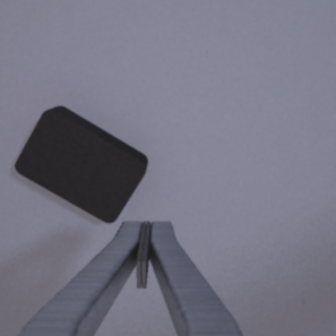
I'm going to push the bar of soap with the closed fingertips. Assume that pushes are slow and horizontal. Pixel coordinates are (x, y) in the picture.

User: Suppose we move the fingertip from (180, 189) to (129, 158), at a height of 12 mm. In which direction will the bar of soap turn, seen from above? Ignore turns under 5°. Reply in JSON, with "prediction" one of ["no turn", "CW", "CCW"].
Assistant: {"prediction": "CCW"}
